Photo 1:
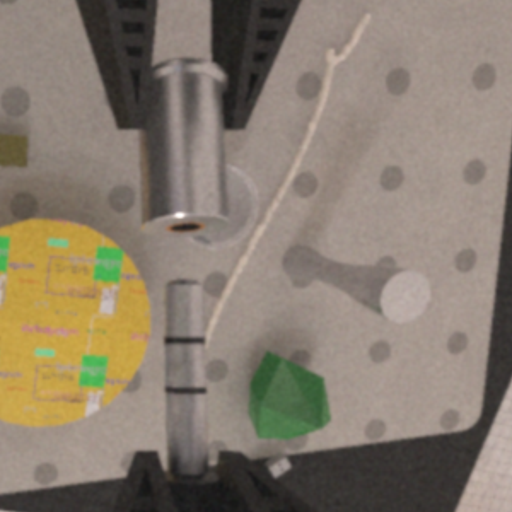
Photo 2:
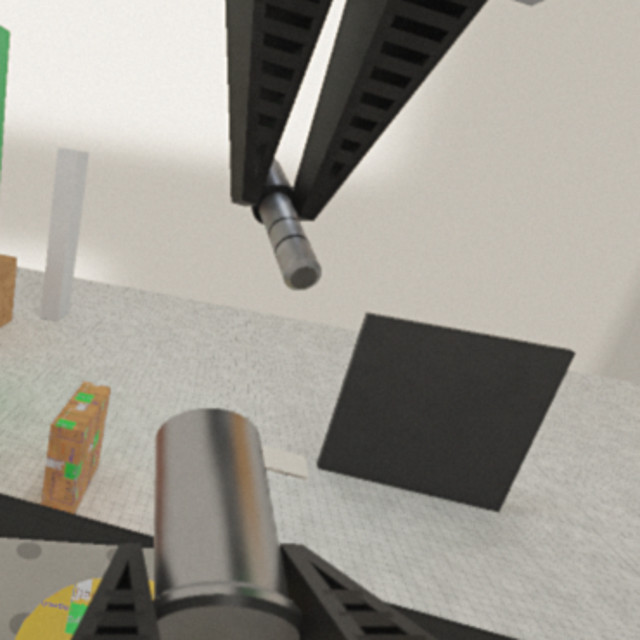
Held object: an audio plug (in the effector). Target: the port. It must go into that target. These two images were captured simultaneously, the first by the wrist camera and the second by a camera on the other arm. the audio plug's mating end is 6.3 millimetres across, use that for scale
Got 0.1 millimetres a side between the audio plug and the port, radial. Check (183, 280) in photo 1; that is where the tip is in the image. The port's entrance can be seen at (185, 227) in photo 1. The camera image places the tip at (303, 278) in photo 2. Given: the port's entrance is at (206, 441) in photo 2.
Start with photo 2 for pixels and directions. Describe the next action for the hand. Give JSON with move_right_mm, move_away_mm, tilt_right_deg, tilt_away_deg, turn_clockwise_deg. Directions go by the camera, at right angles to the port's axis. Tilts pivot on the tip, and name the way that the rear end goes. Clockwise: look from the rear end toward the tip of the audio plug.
{"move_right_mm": -21.4, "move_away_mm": 19.5, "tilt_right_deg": 1, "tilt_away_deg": -3, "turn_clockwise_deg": 0}
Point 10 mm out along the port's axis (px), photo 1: (187, 272)
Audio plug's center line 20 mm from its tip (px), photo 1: (186, 408)
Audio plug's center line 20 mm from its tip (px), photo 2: (282, 226)
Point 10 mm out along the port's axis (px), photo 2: (203, 401)
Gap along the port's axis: 16.3 mm
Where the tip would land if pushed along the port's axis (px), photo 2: (325, 339)
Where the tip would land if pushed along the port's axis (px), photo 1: (178, 183)
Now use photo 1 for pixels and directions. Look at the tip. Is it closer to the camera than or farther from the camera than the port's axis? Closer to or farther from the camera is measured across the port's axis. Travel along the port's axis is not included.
Closer
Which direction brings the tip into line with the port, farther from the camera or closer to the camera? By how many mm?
28.9 mm farther
